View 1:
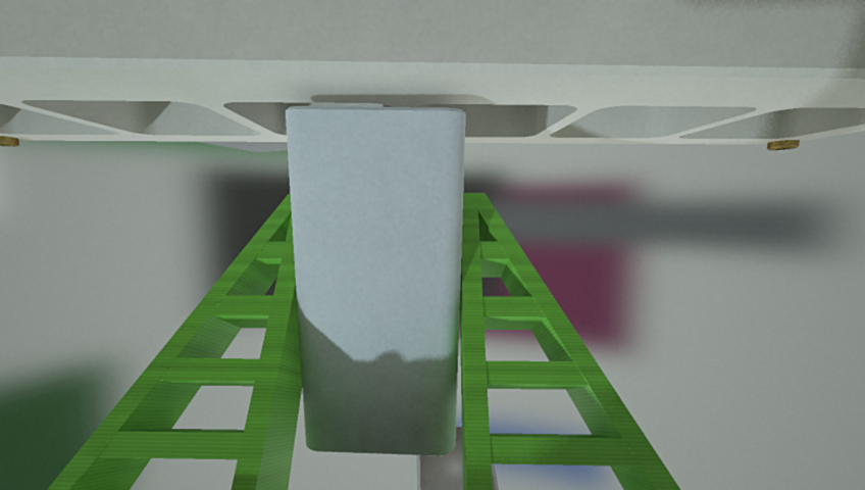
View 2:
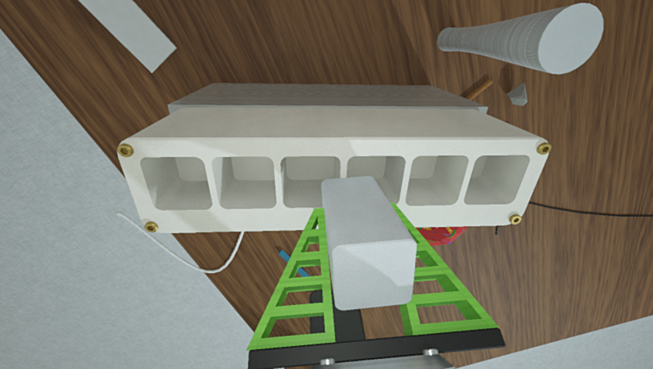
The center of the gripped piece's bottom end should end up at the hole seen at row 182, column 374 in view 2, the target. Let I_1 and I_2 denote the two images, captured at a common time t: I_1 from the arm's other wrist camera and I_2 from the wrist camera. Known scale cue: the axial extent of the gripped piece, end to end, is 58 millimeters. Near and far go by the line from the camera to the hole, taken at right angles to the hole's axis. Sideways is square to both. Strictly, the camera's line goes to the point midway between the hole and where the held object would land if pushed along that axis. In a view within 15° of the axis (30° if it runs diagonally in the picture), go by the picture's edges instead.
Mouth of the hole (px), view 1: (326, 122)
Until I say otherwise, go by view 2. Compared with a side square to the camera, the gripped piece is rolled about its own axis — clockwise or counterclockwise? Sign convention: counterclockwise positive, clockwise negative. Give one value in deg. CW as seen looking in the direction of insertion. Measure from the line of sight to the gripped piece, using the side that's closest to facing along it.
-15.7
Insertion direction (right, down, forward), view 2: [-0.06, -0.47, 0.88]
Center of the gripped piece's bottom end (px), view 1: (386, 119)
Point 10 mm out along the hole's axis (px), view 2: (378, 191)
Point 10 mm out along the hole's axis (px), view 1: (327, 171)
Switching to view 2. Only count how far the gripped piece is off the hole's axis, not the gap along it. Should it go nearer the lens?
Yes
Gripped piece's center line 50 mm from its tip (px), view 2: (369, 261)
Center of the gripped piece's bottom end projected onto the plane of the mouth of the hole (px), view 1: (386, 110)
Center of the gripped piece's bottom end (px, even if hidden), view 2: (348, 201)
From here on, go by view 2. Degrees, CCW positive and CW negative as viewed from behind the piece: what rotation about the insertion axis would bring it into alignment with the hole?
-3.9°
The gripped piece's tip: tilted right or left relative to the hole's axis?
Left
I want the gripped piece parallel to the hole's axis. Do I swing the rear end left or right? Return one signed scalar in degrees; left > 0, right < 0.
2.6
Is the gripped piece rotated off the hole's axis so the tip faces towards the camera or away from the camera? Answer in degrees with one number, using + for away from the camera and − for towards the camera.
4.8
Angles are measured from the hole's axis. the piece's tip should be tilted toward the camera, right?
yes
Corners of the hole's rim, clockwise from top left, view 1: (213, 101), (393, 103), (401, 136), (280, 136)
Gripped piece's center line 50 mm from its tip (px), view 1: (388, 371)
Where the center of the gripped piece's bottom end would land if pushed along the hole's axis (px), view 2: (348, 199)
